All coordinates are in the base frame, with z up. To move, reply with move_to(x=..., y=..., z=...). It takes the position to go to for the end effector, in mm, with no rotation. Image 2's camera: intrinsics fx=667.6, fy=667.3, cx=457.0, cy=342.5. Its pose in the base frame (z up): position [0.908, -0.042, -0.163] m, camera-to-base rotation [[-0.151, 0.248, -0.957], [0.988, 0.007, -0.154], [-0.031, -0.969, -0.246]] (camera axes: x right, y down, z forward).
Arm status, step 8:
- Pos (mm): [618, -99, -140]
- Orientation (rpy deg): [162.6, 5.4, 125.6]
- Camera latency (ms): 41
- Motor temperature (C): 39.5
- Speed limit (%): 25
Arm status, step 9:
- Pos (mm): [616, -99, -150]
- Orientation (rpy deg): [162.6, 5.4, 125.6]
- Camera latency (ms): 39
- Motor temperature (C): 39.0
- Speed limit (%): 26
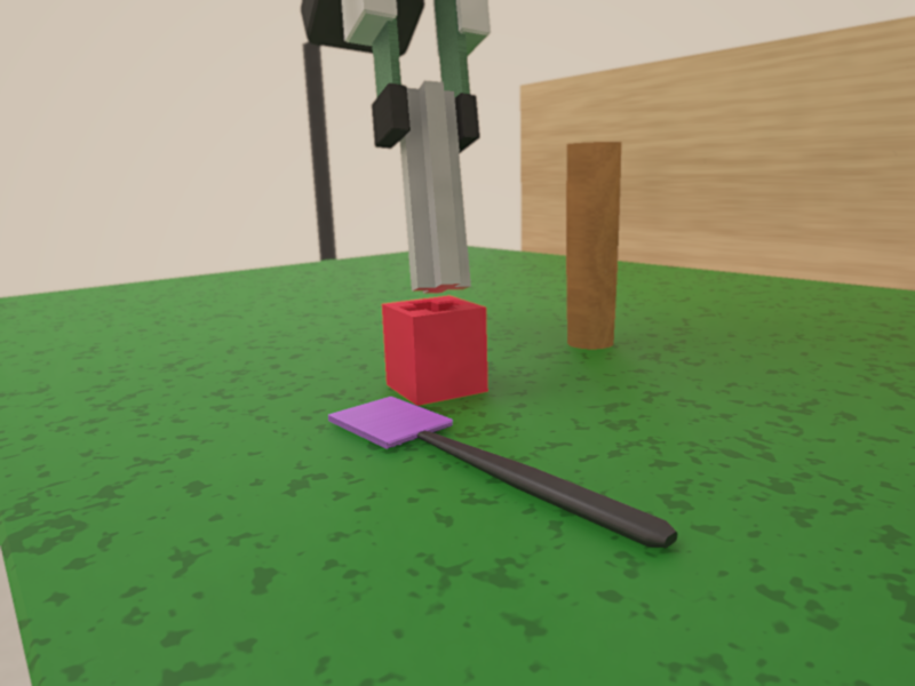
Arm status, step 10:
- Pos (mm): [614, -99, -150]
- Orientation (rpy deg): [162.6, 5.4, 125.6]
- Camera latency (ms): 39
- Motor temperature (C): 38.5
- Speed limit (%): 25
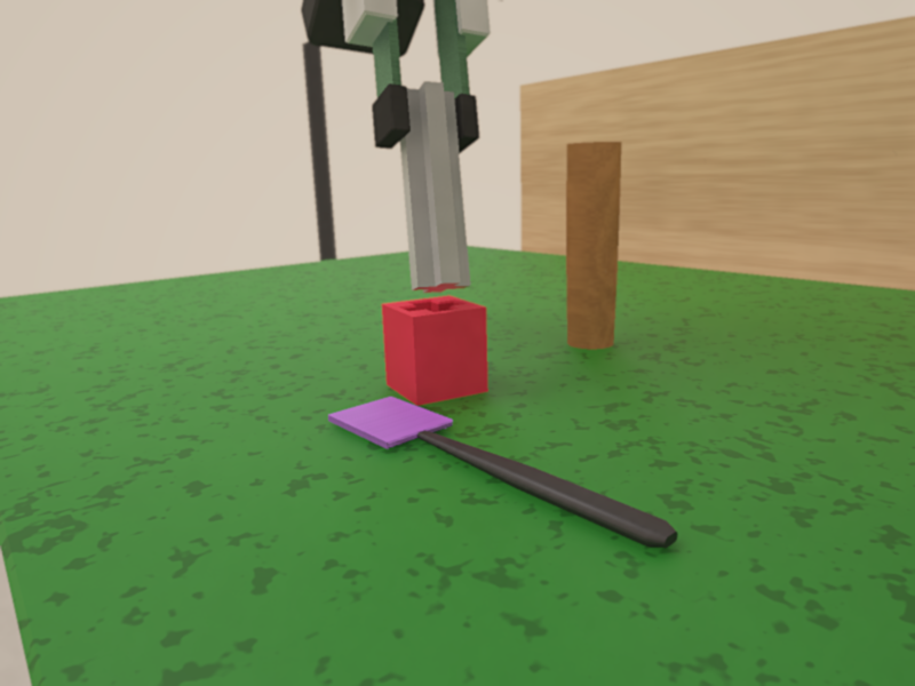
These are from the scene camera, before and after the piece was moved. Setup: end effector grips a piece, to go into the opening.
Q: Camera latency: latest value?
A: 39 ms
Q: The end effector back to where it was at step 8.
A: move_to(x=618, y=-99, z=-140)
